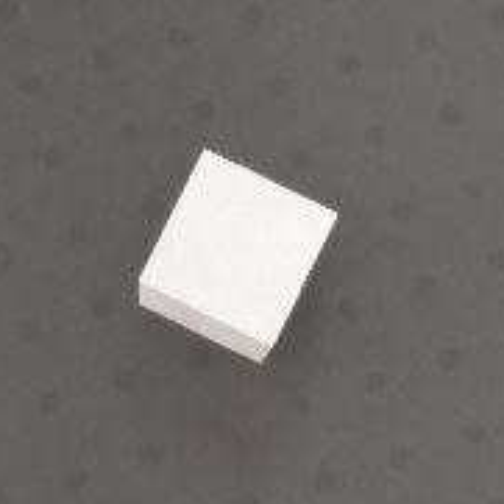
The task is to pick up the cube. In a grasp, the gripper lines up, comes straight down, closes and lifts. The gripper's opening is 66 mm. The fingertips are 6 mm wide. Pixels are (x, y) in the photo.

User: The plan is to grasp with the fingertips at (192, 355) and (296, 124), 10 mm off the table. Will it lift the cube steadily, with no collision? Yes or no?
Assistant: Yes
